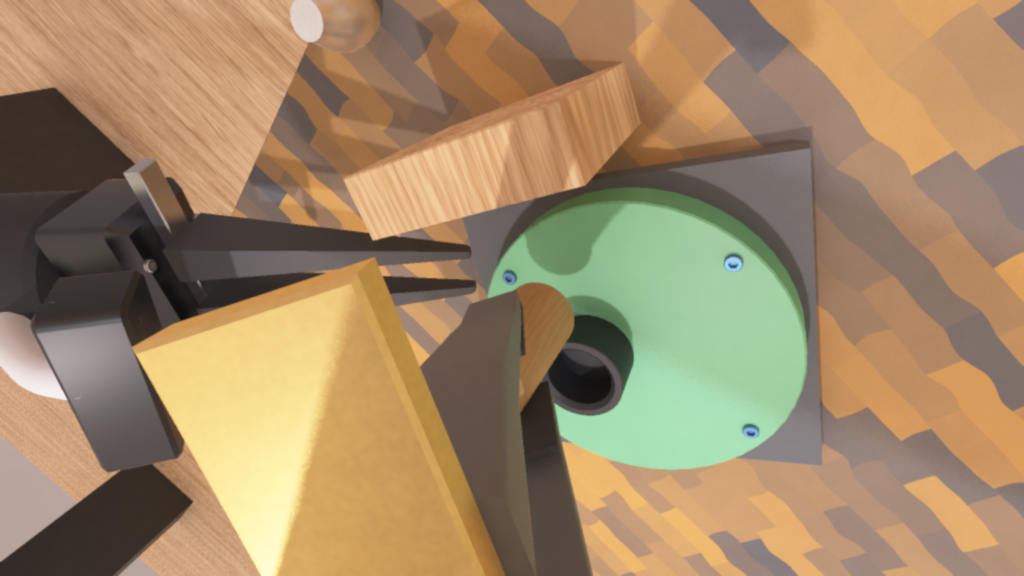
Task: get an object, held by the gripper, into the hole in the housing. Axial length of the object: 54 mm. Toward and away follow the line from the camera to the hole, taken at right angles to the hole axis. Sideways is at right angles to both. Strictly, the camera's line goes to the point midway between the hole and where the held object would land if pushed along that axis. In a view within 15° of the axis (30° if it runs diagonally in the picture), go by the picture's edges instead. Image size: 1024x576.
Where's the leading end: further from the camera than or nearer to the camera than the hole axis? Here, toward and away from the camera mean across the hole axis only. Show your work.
Leading end at [540, 314], hole at [577, 380]
Gap along the axis ≈ 8.1 mm
Pushed straight in, it lands at [547, 303]
Its miss has a component of 51.4 px nearer to the camera
Scale that way ≈ 1.91 px/mm
Offset = 51.4 / 1.91 = 26.9 mm
So: Nearer
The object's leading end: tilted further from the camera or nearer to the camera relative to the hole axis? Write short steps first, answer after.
If it were straight, the object would be seen about 38° from end-on
It's seen about 32° from end-on
Its tail end leans 38 - 32 = 6° nearer to the camera, so its leading end points further from the camera
So: Further
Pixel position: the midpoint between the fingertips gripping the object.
[512, 351]
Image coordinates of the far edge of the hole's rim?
[564, 400]
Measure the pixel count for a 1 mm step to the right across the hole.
2.4
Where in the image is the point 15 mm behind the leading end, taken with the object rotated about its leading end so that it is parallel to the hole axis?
[526, 335]
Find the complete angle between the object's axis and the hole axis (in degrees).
6°
